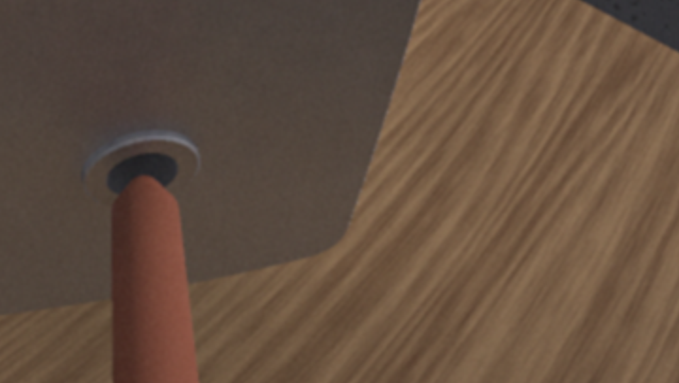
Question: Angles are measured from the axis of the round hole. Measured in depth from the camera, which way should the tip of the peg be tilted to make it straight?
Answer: Toward the camera
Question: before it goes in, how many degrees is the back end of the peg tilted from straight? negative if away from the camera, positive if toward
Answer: +18°
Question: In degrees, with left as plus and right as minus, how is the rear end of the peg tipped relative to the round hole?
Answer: +7°
